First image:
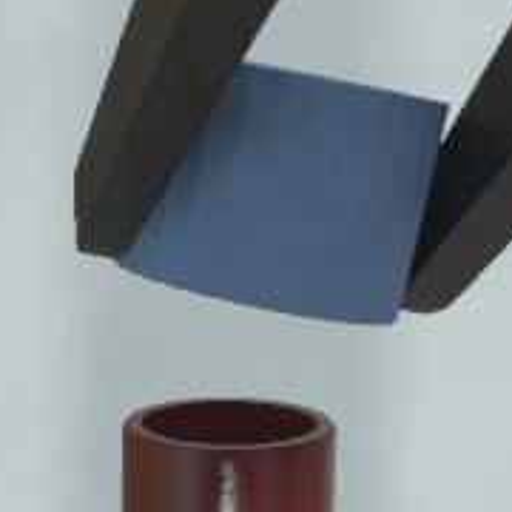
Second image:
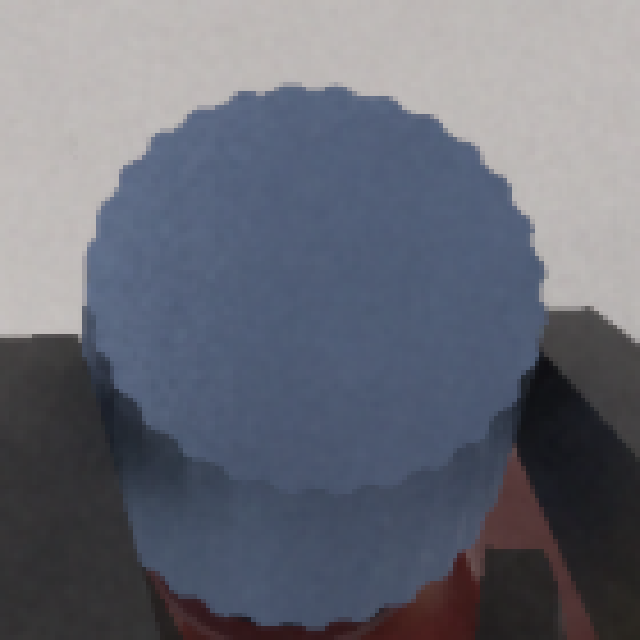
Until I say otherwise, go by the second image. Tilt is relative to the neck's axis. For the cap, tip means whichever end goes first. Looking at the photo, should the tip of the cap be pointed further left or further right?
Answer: It should be pointed further right.
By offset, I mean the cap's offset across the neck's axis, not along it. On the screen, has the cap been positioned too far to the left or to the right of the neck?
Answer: It has been positioned too far to the right.
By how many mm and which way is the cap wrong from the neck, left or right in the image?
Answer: 1.6 mm right
